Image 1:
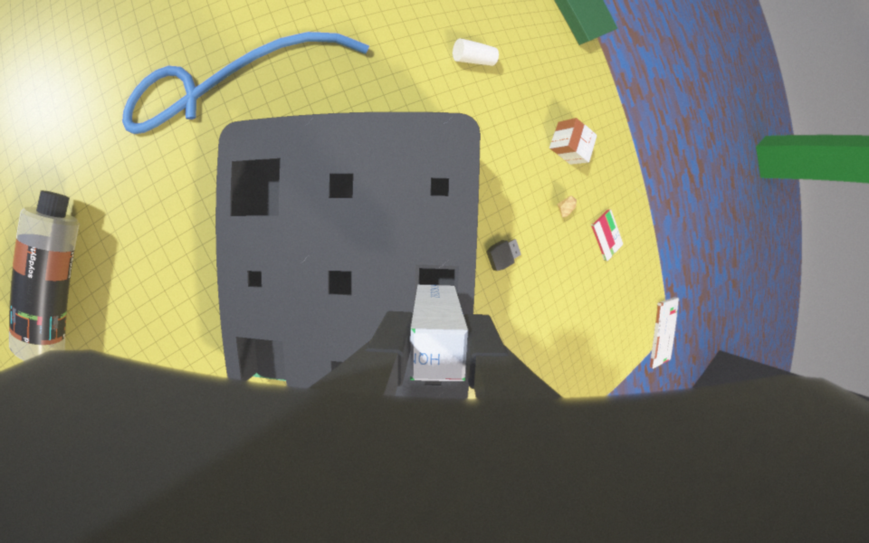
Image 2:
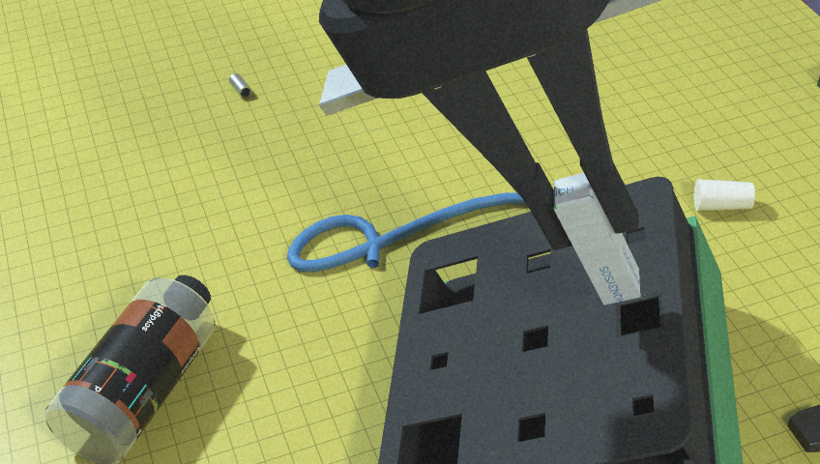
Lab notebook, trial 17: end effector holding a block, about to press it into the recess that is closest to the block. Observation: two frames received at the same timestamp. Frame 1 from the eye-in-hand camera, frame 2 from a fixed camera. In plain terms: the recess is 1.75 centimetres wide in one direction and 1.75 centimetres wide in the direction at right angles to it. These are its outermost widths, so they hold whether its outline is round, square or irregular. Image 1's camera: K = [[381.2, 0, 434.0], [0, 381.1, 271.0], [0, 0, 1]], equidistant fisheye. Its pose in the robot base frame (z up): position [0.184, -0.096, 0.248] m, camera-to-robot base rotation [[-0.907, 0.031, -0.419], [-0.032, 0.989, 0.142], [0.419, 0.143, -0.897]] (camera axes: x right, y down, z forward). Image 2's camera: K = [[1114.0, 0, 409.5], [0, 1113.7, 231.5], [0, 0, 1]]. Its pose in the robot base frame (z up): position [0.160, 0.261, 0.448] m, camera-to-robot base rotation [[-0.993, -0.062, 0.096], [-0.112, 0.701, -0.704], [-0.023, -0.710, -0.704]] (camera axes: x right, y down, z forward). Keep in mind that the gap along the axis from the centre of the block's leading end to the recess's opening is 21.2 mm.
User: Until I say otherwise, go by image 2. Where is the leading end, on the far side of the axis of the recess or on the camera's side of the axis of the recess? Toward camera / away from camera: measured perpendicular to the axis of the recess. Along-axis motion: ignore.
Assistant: camera's side
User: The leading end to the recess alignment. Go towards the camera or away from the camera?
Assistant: away
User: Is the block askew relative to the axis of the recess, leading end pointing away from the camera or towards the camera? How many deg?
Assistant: away, 2 degrees
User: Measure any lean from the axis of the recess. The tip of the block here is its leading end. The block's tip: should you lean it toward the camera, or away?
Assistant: toward
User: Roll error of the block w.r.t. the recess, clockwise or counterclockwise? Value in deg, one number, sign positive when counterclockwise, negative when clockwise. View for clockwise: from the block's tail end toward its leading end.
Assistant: 0
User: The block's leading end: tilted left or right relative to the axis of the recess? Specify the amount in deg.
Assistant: left, 1 degree
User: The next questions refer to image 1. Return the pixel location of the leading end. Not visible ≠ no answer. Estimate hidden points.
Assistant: (435, 302)
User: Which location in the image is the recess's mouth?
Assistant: (436, 286)
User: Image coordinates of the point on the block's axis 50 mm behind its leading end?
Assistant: (437, 342)
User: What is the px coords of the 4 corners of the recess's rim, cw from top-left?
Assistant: (418, 268), (455, 269), (453, 304), (418, 303)
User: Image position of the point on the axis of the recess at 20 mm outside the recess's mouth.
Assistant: (435, 294)
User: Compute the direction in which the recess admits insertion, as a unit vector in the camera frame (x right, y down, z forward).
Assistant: [0.02, -0.14, 0.99]
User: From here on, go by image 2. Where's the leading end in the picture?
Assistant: (622, 288)
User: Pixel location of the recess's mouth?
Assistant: (639, 314)
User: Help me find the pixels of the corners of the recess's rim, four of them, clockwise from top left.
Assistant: (619, 304), (657, 294), (659, 325), (620, 334)
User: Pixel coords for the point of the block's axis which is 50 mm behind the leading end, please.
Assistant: (582, 208)
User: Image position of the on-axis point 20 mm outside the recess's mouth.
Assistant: (623, 284)
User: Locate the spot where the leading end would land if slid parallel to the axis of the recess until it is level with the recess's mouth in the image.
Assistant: (639, 319)
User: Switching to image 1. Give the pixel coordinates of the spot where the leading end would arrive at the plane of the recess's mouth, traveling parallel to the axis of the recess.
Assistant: (436, 292)
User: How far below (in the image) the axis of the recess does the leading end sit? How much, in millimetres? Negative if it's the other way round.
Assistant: 3
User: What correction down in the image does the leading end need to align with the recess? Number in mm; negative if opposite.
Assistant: -3
